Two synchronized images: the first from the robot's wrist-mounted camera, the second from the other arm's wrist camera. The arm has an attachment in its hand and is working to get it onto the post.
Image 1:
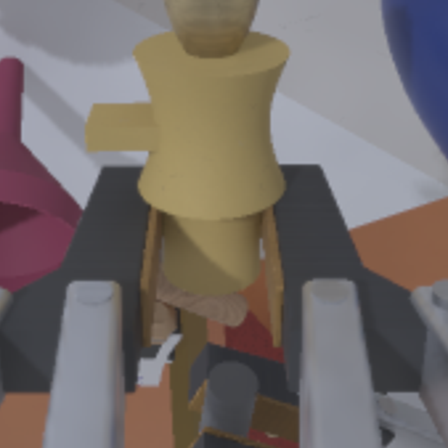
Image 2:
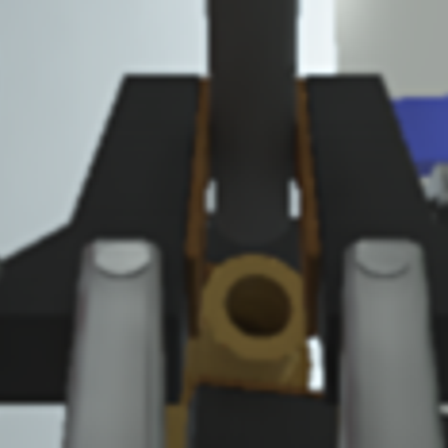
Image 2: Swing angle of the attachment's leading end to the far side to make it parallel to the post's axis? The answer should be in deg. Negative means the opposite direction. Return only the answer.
7
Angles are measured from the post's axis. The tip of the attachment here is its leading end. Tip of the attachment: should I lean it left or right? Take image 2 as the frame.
Left.
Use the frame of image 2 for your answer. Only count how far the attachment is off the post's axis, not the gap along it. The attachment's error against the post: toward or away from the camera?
Away
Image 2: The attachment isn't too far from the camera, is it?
Yes, it is.
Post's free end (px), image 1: [233, 382]
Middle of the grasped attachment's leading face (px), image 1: [212, 267]
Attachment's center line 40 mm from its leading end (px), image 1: [211, 47]
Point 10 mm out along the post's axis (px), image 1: [239, 348]
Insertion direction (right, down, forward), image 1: [-0.11, 0.83, 0.55]
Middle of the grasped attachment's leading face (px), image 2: [258, 305]
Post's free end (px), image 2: [252, 212]
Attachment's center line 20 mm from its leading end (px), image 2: [234, 365]
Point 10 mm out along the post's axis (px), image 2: [252, 261]
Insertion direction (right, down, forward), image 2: [0.00, -0.76, -0.65]
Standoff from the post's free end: 30.9 mm
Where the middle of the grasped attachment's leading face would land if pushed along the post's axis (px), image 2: [259, 165]
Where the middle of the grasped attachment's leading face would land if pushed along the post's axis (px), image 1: [194, 382]
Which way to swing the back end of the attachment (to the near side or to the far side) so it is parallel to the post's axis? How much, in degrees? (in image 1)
Near side, 10°
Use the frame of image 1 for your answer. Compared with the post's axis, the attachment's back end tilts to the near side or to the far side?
Far side
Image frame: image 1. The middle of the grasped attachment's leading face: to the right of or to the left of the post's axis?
Left
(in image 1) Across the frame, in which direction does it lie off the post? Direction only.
left
